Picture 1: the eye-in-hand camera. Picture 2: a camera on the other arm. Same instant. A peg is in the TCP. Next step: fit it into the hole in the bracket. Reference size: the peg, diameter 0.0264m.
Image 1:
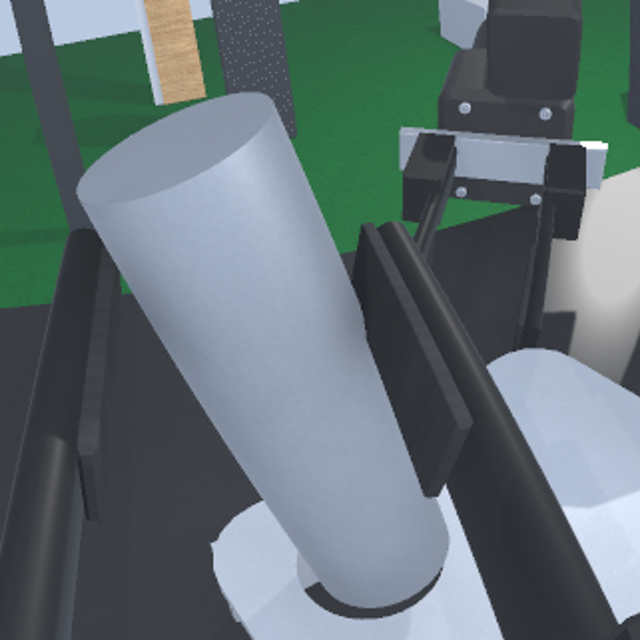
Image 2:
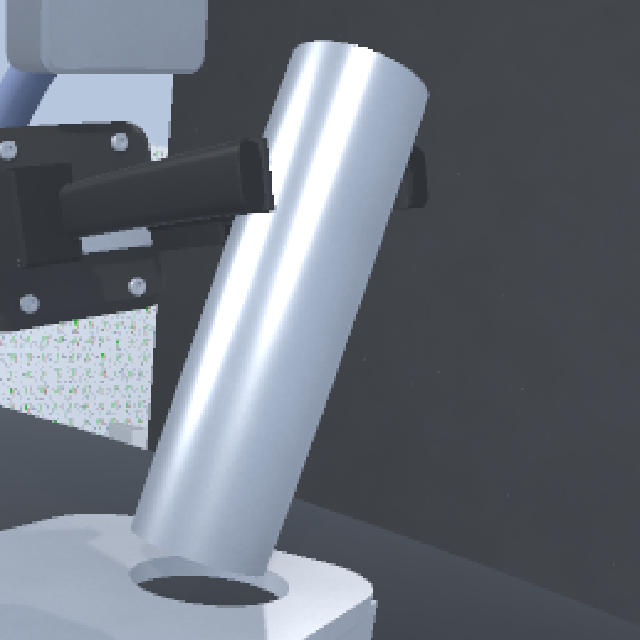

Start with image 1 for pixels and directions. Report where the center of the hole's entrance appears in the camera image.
(370, 557)

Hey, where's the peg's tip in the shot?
(382, 551)

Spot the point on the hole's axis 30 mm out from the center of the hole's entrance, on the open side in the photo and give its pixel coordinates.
(373, 477)

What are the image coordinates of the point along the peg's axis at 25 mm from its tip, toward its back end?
(348, 486)

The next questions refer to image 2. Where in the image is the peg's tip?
(198, 549)

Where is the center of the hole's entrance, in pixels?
(209, 579)

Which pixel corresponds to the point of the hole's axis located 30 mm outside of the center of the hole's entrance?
(224, 419)

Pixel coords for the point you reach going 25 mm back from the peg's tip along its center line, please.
(242, 421)

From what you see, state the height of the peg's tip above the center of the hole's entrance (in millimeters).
5.3

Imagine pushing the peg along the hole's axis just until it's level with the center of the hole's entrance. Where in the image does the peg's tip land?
(195, 576)

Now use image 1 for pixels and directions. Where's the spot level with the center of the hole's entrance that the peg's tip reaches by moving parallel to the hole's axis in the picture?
(381, 563)

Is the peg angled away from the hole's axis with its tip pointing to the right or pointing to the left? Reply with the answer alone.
Right

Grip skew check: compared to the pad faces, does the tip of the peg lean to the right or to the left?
Right

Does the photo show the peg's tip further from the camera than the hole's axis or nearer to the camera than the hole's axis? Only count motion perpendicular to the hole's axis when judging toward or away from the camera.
Nearer

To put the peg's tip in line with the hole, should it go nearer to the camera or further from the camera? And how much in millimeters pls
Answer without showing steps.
1.5 mm further
